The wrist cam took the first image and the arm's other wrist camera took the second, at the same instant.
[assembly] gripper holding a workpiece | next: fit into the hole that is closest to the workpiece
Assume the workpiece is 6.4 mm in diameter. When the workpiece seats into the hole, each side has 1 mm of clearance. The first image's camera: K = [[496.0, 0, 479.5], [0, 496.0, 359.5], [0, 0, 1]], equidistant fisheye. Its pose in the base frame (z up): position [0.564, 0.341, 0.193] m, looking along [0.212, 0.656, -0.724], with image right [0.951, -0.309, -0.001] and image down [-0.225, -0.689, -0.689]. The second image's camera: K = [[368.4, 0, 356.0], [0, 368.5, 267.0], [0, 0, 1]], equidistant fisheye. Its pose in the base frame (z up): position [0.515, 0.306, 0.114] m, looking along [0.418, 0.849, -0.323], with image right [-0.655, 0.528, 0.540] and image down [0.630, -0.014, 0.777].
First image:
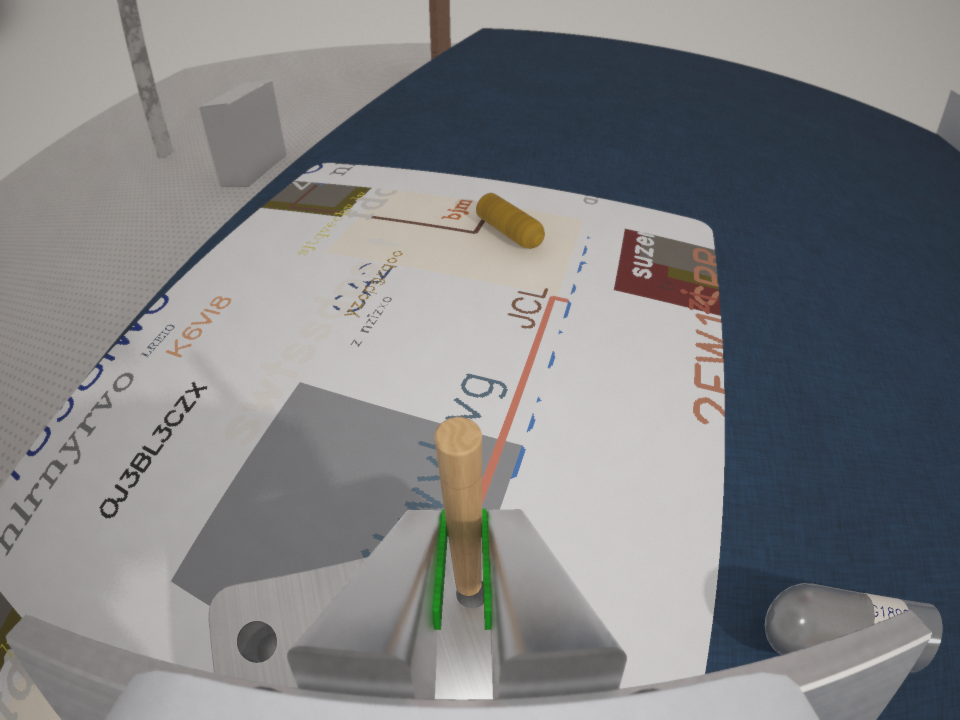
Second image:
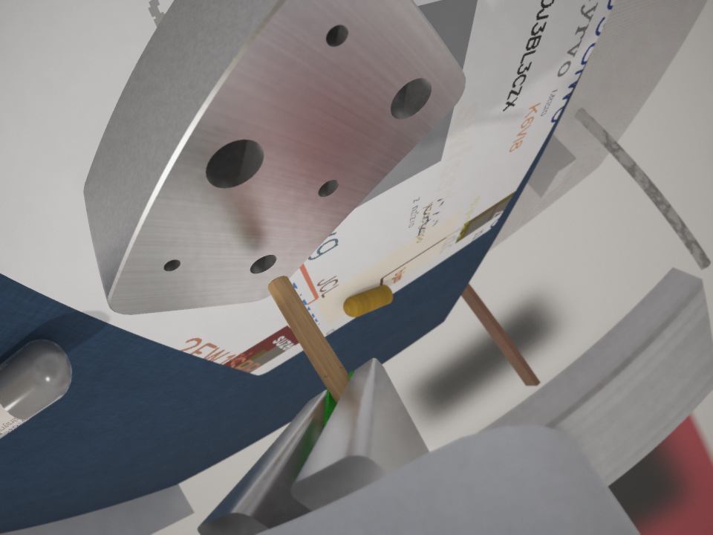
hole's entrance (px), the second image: (263, 264)
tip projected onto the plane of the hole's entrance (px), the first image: (469, 592)
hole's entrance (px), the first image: (472, 593)
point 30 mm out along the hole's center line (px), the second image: (317, 356)
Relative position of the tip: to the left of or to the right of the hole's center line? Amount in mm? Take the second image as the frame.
1 mm right
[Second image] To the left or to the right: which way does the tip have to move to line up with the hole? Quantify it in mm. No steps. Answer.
1 mm left
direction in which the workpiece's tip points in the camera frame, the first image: [0.00, 0.69, 0.72]
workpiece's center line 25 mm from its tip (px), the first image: (465, 547)
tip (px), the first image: (468, 584)
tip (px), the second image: (277, 282)
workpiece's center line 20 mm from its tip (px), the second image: (314, 344)
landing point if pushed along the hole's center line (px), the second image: (266, 262)
